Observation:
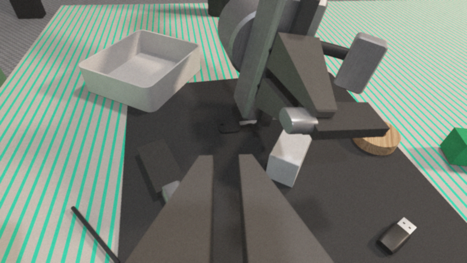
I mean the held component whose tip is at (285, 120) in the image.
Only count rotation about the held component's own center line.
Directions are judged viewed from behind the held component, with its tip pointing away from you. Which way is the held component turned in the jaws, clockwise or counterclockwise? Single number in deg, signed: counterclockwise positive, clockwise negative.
4.5

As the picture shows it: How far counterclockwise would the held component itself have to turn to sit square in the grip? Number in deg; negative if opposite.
4.5

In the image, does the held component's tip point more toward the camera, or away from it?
toward
